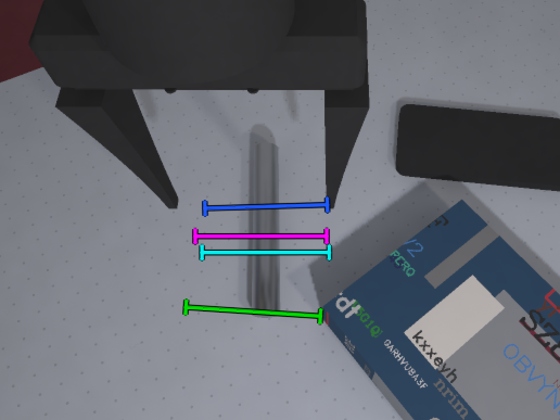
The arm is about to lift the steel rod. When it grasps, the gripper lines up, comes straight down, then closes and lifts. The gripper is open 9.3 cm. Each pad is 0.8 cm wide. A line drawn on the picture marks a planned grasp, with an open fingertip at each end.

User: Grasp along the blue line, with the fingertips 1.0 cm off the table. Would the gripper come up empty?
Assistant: No.
